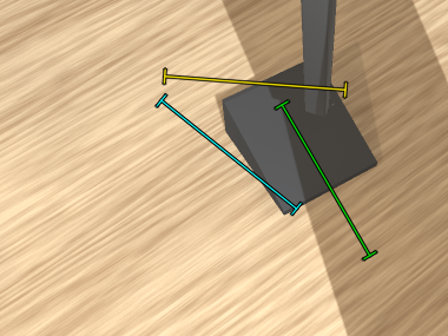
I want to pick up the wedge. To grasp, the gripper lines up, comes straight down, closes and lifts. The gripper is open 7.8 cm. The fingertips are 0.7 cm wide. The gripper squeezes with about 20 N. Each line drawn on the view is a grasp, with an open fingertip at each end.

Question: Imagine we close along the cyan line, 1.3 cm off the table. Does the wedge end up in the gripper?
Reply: No
